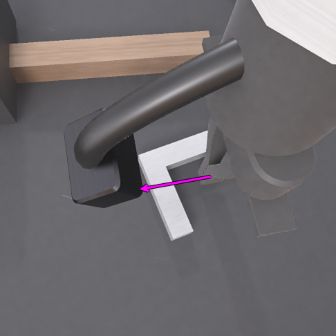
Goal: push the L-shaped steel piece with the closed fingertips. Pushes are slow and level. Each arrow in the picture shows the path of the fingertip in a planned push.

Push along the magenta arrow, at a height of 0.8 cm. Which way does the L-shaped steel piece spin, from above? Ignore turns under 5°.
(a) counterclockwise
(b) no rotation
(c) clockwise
c
